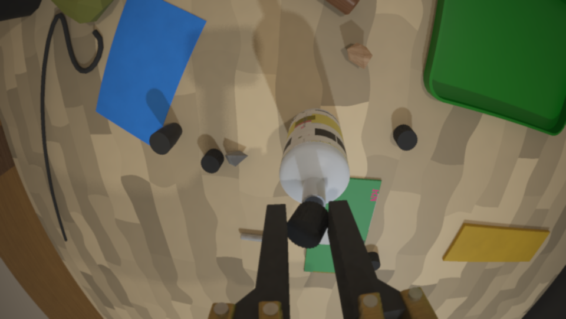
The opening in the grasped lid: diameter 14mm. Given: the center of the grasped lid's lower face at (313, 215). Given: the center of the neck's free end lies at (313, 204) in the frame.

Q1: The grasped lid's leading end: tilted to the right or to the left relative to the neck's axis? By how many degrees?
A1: right, 19.2°
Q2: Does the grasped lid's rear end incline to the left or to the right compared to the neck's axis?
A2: left
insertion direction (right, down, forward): [0.10, -0.47, 0.88]
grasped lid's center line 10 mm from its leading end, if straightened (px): (312, 229)
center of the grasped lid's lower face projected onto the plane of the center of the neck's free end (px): (313, 204)
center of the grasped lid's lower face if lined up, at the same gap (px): (313, 215)
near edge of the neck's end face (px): (313, 194)
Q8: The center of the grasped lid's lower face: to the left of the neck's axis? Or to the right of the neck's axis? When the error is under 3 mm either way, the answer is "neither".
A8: neither
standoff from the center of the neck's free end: 9.1 mm
